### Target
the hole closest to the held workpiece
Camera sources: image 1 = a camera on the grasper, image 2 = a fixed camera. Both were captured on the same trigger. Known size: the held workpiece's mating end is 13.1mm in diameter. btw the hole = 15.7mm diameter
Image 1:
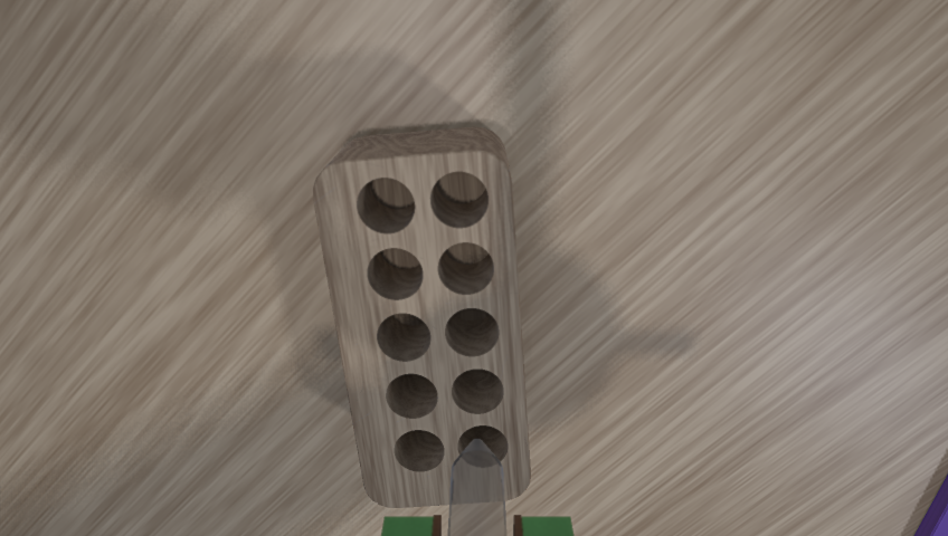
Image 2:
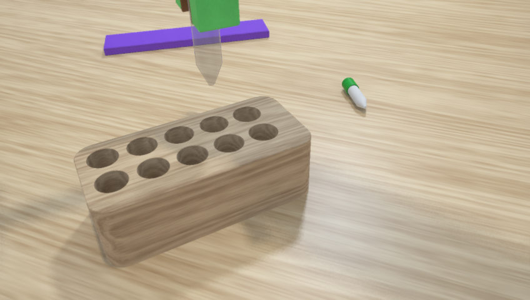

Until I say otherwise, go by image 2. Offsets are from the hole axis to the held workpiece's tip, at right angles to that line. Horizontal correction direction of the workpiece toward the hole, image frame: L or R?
L
